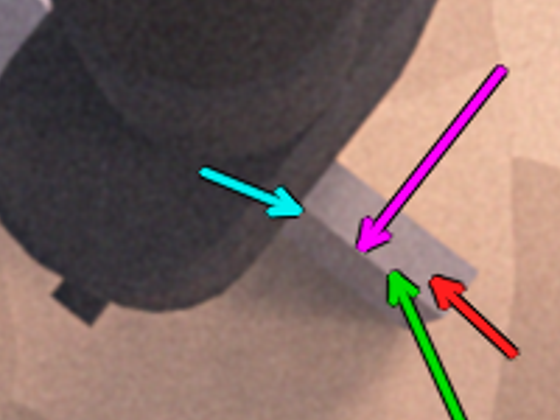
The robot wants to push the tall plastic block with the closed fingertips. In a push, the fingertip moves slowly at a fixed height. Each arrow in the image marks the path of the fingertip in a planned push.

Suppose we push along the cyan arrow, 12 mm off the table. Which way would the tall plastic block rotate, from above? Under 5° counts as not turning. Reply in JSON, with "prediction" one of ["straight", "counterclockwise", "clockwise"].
{"prediction": "straight"}
